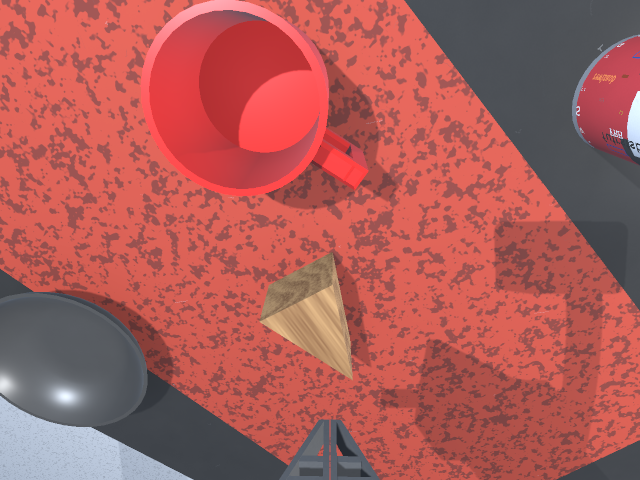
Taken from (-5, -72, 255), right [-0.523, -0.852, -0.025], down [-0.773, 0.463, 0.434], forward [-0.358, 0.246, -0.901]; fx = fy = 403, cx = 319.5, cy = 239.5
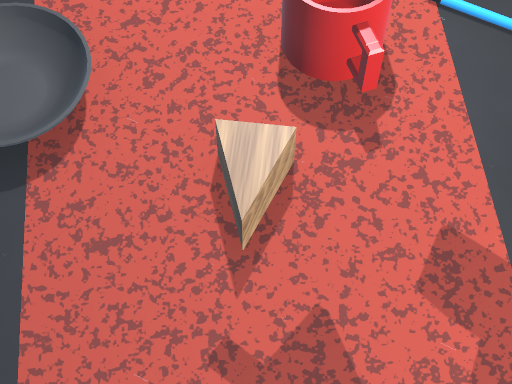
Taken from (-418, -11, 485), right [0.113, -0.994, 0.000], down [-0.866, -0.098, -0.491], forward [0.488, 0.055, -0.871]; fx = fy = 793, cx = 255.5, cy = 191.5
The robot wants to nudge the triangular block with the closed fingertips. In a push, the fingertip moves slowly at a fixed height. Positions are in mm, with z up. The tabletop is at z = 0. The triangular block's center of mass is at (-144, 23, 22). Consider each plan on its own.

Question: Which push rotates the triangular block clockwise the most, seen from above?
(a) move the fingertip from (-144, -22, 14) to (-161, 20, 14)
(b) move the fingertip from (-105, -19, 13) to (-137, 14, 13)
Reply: (a)

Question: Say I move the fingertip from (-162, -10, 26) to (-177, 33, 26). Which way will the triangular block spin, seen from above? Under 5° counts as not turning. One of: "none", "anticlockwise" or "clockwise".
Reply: clockwise

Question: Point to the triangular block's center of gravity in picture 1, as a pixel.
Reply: (316, 310)
